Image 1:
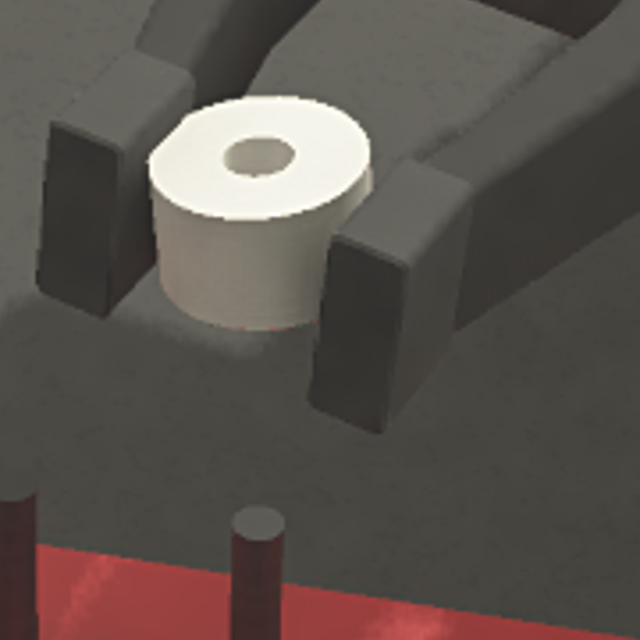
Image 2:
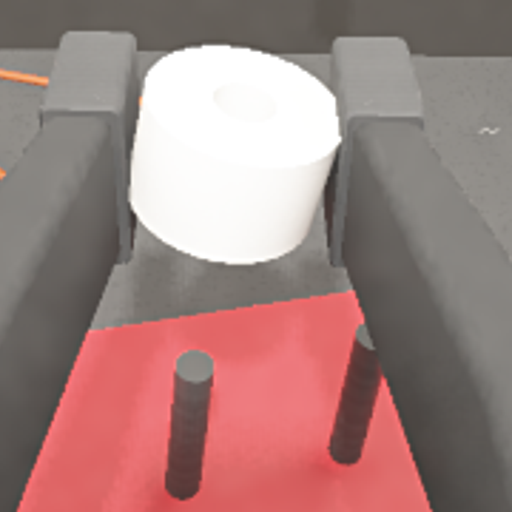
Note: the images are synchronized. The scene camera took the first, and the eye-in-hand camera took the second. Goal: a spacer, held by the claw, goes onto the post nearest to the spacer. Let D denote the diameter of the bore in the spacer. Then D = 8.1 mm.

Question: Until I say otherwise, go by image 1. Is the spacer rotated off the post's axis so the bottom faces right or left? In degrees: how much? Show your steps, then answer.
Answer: Bottom at [268, 268]
10 mm back along its center line: [262, 195]
If it were straight, that would be at [271, 197]
The difference has a component of 9.2 px left
At about 8.96 px/mm, that's 9.2 / 8.96 = 1.0 mm
Its top leans asin(1.0 / 10) = 6° that way, so its bottom points right
=> 6° right
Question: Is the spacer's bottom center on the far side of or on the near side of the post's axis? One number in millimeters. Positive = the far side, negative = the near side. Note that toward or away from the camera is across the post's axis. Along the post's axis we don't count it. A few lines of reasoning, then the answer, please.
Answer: Image 1: bottom at [268, 268], post at [258, 523]
Image 2: bottom at [220, 196], post at [194, 365]
Let g be the gap along the axis, d the offset away from image 1's camera, and s the offset to the right in image 1
s ≈ 0.1 mm
In image 1 it looks 28.8 mm out along the axis: 0.75 g + 0.66 d = 28.8
In image 2 it looks 21.3 mm out along the axis: 0.63 g - 0.68 d - 0.37 s = 21.3
Solving: g = 36.4 mm, d = 2.3 mm
=> +2.3
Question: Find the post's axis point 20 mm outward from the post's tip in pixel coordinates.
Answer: [263, 392]
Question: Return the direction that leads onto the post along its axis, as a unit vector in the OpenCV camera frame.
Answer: [0.00, 0.79, 0.61]
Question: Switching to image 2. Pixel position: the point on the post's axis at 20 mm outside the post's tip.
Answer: [204, 272]
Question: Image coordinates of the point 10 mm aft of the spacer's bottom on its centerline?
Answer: [236, 135]
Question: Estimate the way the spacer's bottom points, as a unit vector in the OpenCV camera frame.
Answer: [-0.21, 0.82, 0.54]
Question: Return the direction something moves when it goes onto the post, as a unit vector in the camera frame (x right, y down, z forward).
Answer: [-0.09, 0.83, 0.55]
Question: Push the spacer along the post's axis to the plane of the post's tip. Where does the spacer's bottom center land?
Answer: [200, 377]
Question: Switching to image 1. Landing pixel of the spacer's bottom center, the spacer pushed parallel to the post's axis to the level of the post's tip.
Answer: [259, 509]
